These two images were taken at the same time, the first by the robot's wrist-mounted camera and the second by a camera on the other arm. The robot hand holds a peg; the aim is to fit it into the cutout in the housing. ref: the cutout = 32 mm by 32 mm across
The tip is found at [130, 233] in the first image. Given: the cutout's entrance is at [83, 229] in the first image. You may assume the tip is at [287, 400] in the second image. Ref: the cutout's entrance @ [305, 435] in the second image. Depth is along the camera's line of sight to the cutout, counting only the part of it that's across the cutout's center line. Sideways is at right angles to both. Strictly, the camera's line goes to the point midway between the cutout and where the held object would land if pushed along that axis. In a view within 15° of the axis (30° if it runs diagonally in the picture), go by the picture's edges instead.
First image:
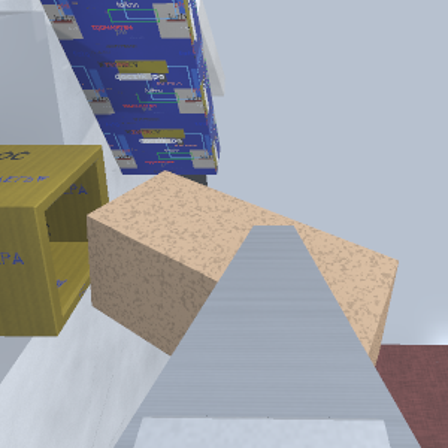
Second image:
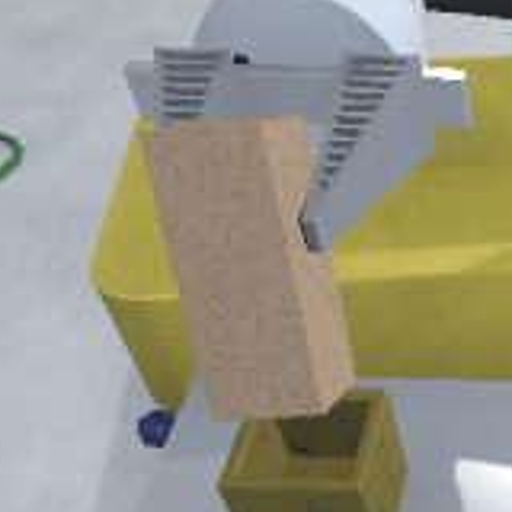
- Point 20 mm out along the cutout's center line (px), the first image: [146, 229]
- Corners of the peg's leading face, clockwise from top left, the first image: [86, 215], [165, 170], [164, 247], [91, 305]
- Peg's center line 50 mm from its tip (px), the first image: [270, 302]
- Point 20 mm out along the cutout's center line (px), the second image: [288, 388]
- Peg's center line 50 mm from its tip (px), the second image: [248, 227]
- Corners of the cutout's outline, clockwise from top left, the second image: [265, 395], [370, 398], [347, 477], [235, 474]
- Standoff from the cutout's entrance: 15.0 mm
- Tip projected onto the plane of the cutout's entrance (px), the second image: [300, 435]
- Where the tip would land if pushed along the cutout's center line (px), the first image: [83, 233]
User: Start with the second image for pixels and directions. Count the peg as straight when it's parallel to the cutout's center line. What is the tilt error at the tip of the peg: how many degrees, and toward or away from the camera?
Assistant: 26.8° toward the camera
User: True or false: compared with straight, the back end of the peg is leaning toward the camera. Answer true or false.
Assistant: false
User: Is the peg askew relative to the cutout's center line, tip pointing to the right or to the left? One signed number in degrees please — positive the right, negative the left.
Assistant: -6.6
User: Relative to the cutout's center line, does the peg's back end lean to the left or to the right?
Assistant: Right
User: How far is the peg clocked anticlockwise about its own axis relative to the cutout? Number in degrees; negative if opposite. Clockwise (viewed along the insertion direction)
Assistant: 0.9
